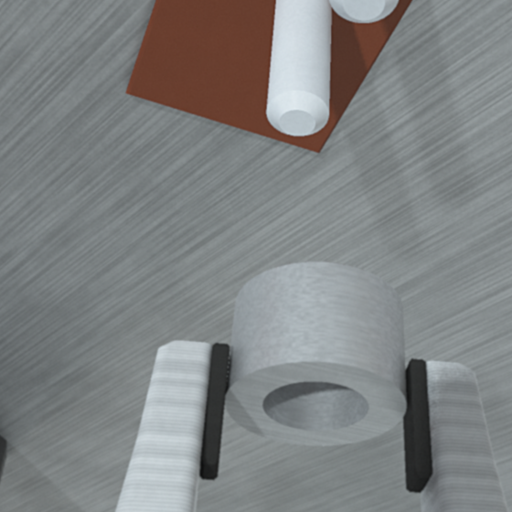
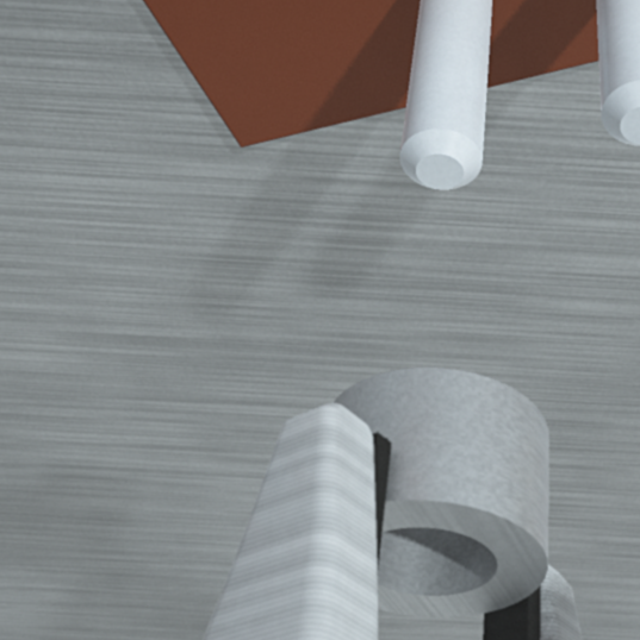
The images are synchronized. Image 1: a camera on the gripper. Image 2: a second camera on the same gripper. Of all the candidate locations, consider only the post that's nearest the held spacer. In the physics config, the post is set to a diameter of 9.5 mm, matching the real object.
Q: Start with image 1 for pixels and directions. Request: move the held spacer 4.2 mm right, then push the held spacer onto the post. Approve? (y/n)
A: No. That move goes the wrong way. Shift the held spacer 4.2 mm left. Then push it straight on.
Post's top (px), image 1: [297, 123]
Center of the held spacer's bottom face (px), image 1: [319, 309]
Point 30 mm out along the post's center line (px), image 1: [288, 285]
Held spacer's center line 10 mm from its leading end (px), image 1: [316, 378]
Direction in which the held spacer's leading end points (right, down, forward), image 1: [0.01, -0.79, 0.61]
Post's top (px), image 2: [439, 171]
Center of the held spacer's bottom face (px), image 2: [437, 432]
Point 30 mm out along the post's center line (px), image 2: [419, 384]
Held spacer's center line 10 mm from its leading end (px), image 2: [429, 523]
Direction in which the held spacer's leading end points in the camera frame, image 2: [0.03, -0.74, 0.67]
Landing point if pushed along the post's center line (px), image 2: [456, 196]
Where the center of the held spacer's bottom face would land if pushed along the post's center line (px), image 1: [324, 129]
